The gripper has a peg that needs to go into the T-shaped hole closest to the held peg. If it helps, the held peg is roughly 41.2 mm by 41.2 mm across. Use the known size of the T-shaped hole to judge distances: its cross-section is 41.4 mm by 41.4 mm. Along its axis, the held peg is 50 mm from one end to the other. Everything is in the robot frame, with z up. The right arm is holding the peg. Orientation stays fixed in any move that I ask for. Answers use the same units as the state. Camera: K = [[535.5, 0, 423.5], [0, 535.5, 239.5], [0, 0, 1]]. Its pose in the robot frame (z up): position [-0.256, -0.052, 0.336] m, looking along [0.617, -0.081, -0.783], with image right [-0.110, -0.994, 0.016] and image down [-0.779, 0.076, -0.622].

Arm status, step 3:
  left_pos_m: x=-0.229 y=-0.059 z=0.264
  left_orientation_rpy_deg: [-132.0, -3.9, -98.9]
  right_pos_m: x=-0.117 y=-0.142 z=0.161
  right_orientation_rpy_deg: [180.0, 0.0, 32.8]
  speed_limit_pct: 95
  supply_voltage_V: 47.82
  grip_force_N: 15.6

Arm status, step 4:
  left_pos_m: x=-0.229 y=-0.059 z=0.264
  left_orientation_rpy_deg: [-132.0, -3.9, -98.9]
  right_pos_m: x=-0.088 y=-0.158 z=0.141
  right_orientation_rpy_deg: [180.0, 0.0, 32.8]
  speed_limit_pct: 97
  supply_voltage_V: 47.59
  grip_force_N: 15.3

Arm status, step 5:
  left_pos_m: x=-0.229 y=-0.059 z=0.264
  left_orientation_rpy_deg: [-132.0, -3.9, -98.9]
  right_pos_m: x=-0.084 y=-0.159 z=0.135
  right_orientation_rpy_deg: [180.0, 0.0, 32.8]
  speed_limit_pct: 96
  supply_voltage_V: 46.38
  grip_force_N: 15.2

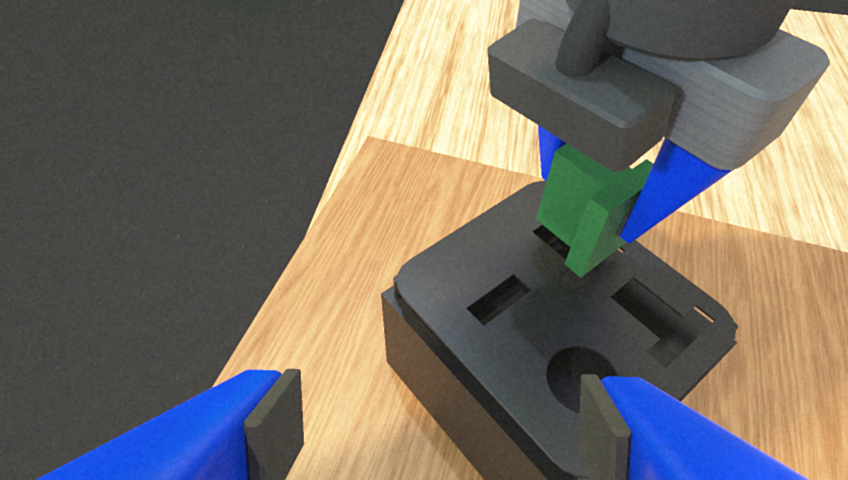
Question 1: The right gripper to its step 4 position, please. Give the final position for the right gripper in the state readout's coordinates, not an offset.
x=-0.088 y=-0.158 z=0.141
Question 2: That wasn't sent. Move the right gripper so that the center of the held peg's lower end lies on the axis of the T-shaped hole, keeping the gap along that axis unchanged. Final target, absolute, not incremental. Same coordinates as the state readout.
x=-0.084 y=-0.159 z=0.135
